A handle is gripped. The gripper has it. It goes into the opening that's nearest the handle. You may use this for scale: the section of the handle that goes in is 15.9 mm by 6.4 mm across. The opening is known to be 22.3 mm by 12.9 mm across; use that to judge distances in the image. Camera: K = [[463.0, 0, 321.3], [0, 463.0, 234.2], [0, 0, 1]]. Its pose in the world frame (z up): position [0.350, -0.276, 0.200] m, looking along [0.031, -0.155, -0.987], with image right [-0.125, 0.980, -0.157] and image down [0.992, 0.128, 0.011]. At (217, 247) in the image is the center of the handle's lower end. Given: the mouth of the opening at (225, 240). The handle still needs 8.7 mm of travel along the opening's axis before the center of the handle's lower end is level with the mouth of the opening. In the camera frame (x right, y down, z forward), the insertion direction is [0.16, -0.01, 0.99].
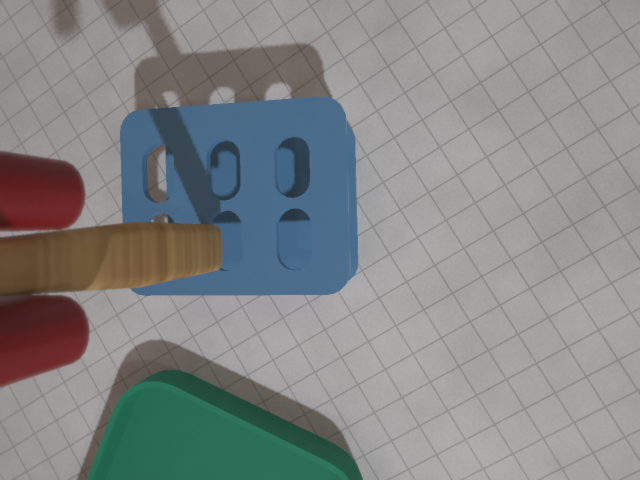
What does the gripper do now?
It's lined up and straight, so slide it straight in.
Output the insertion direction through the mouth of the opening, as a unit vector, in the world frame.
[0.00, 0.00, -1.00]
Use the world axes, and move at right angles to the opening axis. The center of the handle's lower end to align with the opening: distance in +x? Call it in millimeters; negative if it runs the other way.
-2.1
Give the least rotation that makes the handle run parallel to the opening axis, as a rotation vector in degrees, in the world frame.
[0, 0, 0]
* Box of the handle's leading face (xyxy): [211, 234, 222, 261]
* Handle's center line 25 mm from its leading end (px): (184, 250)
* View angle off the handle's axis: 22 degrees
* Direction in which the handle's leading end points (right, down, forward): [0.16, -0.01, 0.99]
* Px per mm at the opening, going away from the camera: 2.6
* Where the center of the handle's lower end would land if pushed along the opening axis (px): (226, 246)
